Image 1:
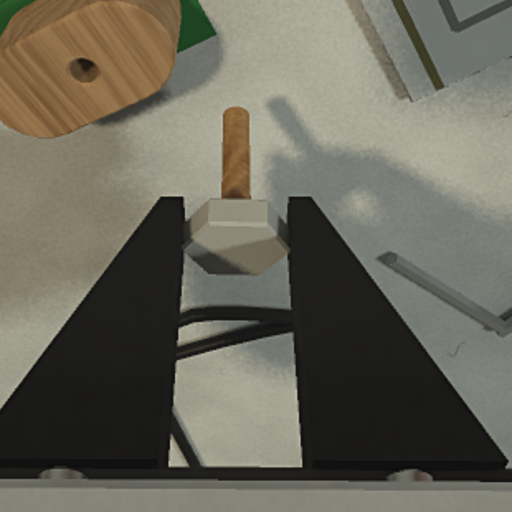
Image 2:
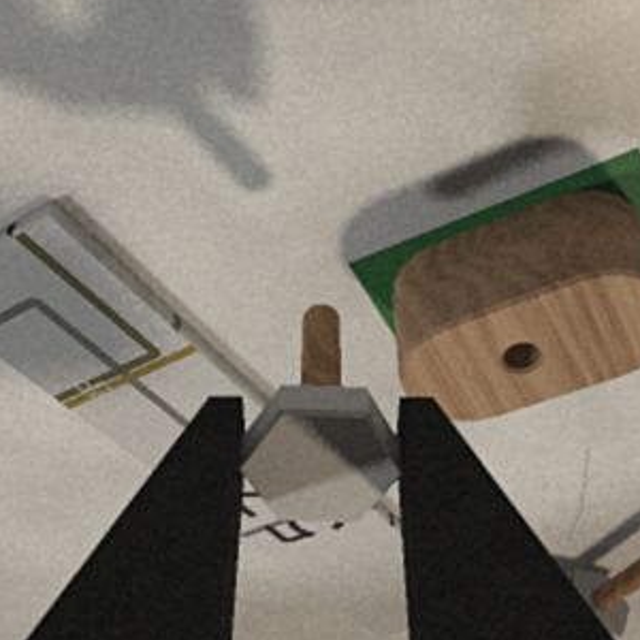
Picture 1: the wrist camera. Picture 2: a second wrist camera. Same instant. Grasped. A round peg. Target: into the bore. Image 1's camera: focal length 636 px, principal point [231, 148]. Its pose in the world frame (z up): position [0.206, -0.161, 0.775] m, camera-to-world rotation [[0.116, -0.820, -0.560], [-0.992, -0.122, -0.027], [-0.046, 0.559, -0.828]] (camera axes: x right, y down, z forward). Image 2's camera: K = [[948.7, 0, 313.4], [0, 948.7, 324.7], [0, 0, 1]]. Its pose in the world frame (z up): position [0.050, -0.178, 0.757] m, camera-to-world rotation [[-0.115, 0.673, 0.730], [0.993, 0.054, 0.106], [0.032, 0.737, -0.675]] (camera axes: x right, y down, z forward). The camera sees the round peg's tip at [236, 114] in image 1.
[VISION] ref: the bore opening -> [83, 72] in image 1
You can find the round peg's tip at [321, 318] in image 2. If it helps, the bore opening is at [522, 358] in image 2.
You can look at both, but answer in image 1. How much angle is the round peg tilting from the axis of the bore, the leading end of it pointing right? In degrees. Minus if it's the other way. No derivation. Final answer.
-2

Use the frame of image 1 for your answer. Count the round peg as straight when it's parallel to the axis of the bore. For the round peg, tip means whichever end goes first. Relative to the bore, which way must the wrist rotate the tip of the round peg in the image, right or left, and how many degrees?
Right, 2 degrees

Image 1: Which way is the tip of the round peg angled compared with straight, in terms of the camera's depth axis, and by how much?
Toward the camera, 10°

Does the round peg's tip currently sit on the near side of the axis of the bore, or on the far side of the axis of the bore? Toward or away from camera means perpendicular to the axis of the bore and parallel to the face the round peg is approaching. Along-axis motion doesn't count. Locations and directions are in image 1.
Far side

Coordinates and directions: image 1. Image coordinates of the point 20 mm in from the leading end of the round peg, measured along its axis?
[236, 198]

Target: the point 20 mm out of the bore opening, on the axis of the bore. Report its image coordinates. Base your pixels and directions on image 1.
[60, 138]

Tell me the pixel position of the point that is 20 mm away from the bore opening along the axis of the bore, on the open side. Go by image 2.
[545, 470]

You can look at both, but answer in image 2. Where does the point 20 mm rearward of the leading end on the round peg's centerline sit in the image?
[321, 409]

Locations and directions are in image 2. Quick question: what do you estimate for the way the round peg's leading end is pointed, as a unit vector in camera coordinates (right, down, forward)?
[0.01, -0.54, 0.84]

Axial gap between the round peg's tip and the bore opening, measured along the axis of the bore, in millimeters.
1.5 mm

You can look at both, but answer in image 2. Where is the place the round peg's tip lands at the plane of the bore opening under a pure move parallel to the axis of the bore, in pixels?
[321, 311]

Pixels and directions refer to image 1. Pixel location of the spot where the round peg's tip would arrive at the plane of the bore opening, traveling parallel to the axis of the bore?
[236, 110]
